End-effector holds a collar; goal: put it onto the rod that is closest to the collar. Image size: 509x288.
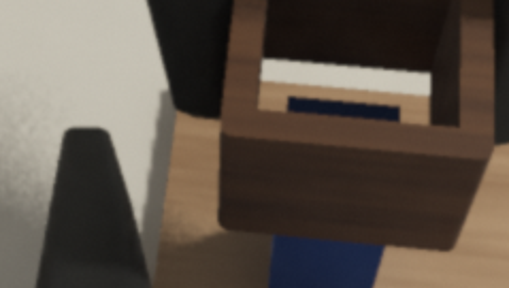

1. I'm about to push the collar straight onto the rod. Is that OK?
Yes. It's lined up and straight, so push it straight on.
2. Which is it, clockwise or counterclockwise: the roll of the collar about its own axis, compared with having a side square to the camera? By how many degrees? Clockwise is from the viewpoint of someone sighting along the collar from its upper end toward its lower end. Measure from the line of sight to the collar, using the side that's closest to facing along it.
counterclockwise, 6 degrees
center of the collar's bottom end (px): [341, 138]
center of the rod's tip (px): [341, 149]
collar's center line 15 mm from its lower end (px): [356, 61]
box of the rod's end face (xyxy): [279, 95, 400, 206]
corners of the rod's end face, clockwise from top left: [288, 95], [400, 106], [397, 206], [279, 195]
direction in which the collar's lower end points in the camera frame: [0.01, 0.50, 0.86]
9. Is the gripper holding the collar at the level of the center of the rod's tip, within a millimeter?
yes
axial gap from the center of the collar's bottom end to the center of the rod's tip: 0 mm
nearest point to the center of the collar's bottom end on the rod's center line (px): [341, 149]
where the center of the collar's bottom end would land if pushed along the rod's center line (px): [341, 139]
